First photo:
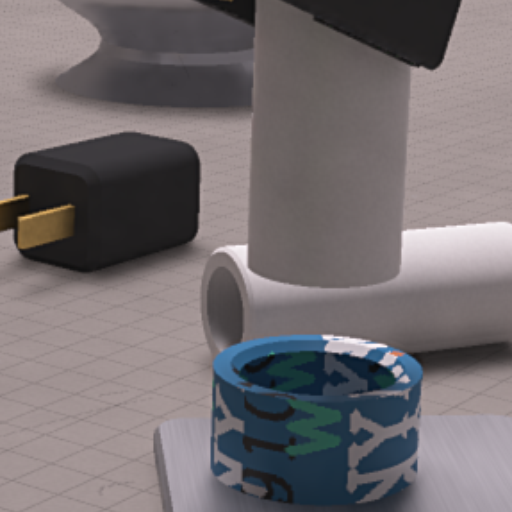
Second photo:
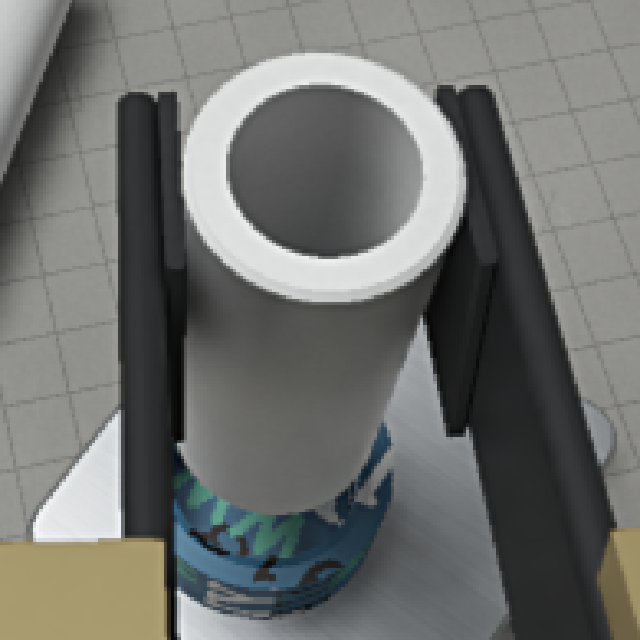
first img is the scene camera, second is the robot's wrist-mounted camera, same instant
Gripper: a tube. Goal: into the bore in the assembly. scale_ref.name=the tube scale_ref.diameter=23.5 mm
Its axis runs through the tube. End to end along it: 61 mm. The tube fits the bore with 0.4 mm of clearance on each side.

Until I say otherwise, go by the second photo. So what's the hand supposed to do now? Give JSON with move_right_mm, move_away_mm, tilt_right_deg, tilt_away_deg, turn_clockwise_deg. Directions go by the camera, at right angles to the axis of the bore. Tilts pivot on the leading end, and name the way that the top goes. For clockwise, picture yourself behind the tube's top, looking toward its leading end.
{"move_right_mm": 0.0, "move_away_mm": -0.2, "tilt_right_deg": 0, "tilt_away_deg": 0, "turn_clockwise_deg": 0}

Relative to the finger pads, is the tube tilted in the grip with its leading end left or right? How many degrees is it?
0.0°
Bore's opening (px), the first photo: [318, 366]
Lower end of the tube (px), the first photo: [323, 266]
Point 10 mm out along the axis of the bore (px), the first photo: [320, 304]
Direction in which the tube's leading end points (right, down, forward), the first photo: [-0.05, 0.97, 0.23]
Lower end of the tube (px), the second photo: [273, 416]
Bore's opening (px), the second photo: [264, 460]
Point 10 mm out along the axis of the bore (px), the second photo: [269, 434]
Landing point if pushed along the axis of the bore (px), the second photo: [265, 459]
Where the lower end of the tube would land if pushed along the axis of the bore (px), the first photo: [319, 366]

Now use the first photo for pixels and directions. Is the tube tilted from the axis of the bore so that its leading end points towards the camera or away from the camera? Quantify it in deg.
0.0°

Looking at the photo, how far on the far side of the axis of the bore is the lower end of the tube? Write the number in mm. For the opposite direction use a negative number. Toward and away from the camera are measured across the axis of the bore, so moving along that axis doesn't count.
0.1
